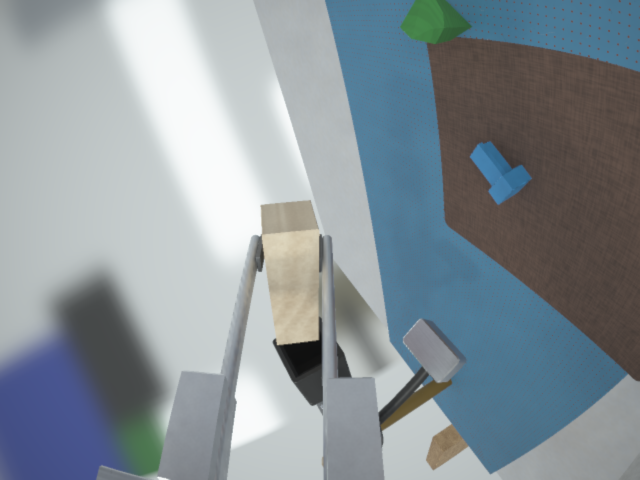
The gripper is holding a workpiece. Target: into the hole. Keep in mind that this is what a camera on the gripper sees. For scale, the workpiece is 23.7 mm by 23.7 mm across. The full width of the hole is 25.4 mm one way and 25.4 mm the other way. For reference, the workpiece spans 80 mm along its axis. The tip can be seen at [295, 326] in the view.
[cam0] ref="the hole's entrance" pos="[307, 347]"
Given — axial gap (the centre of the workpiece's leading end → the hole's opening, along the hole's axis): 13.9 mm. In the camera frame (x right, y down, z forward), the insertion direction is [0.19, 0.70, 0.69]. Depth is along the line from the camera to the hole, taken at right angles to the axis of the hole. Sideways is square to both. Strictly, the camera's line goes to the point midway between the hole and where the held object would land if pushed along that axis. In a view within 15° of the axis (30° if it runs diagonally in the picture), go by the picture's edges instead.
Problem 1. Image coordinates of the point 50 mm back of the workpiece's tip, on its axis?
[290, 265]
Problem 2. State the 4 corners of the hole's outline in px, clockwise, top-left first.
[280, 342], [315, 323], [334, 353], [297, 373]
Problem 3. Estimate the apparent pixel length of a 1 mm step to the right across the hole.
1.6
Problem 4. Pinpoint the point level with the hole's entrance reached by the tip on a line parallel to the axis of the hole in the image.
[300, 337]
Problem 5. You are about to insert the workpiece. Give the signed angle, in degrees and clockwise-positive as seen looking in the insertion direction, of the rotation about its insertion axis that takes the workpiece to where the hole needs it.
-17°
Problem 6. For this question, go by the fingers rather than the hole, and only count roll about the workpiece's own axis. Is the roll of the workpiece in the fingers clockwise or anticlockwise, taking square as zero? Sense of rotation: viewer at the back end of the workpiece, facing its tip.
Anticlockwise
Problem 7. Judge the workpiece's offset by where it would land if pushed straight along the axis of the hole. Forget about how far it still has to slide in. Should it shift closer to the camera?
Yes
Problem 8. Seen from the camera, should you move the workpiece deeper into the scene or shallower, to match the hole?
Shallower
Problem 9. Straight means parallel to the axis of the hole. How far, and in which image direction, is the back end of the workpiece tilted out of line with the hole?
13° to the right
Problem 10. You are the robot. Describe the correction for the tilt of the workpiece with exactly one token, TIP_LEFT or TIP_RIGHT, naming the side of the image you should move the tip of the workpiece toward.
TIP_RIGHT
